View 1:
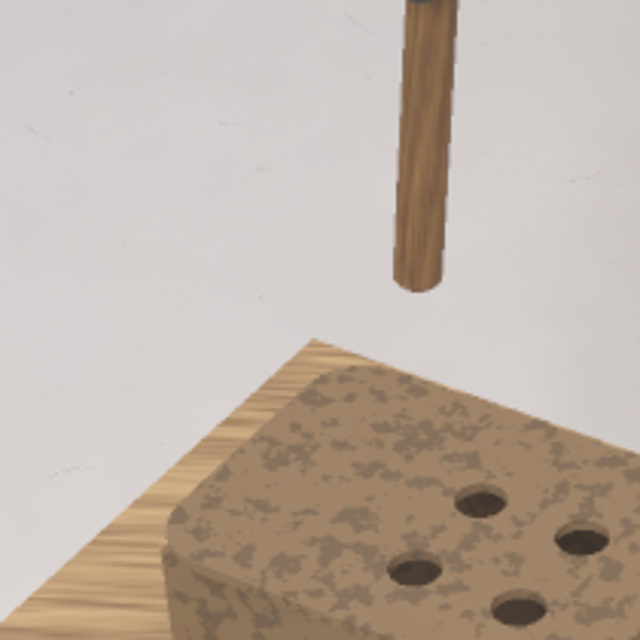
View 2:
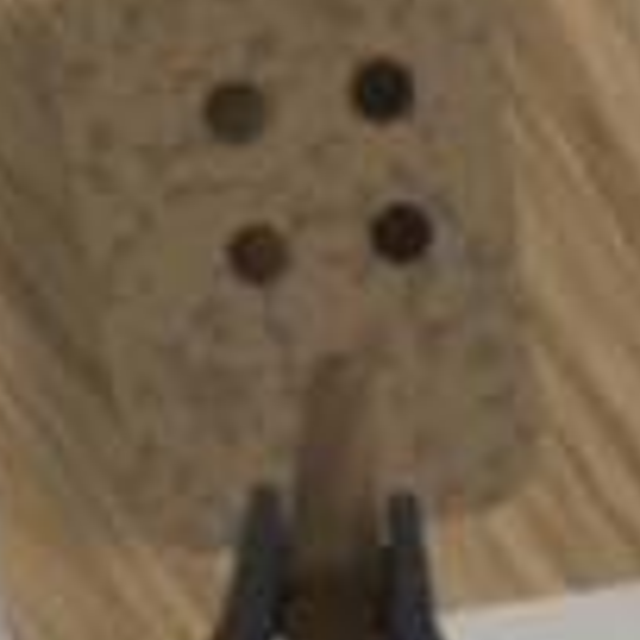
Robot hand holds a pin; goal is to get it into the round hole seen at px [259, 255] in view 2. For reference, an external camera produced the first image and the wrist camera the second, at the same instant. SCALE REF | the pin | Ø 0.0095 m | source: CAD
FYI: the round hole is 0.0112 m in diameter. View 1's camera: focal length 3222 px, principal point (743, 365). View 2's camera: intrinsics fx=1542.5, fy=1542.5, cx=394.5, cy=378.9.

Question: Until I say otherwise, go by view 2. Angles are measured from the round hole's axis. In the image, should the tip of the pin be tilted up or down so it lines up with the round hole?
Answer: up
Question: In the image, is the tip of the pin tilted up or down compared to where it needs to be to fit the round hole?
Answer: down
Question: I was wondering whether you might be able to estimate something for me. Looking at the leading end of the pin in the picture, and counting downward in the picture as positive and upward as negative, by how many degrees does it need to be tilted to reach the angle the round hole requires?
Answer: -4°
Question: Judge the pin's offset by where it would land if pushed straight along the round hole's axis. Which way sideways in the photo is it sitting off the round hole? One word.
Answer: right
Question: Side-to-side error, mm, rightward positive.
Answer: 10.3 mm
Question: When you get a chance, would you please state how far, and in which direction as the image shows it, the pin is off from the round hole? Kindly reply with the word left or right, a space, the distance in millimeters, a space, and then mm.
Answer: right 10.3 mm
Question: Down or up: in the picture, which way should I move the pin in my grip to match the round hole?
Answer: up
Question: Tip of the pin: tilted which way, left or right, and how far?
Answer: 4° to the right
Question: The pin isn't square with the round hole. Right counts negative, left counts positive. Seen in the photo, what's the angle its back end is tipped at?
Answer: 4°
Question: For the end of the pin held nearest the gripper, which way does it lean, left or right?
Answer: left
